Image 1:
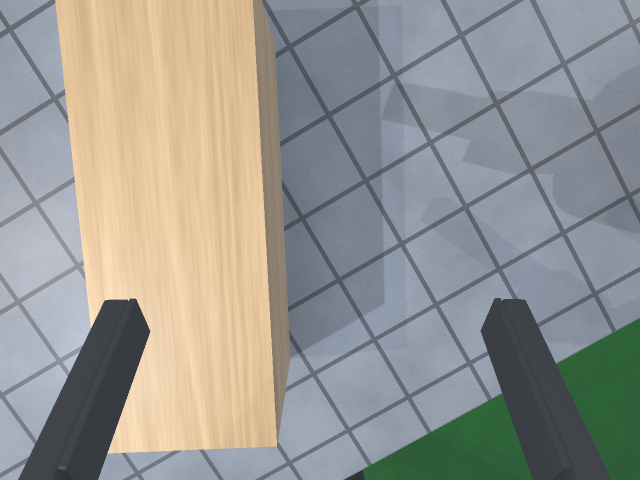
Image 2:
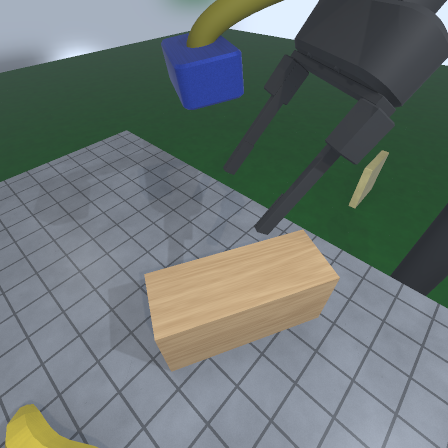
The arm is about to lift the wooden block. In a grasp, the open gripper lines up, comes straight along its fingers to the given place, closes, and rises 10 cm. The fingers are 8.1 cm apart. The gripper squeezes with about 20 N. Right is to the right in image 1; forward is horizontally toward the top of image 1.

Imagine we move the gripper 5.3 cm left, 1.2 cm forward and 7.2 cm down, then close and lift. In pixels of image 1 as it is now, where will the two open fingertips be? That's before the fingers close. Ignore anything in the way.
(83, 233) and (285, 233)

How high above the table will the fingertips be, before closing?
6.0 cm

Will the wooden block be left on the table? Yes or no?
No

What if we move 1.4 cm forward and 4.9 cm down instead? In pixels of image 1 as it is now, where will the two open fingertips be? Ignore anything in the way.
(199, 233) and (431, 233)

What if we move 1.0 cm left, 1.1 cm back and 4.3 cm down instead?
(167, 308) and (404, 308)

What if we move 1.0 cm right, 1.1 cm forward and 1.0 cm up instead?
(170, 275) and (557, 275)

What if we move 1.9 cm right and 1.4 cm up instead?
(210, 334) and (605, 333)

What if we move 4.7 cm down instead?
(200, 274) and (433, 274)

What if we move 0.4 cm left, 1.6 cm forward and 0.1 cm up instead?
(120, 247) and (474, 247)

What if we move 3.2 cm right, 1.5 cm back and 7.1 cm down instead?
(296, 299) and (494, 298)

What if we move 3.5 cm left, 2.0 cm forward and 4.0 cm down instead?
(83, 218) and (333, 218)
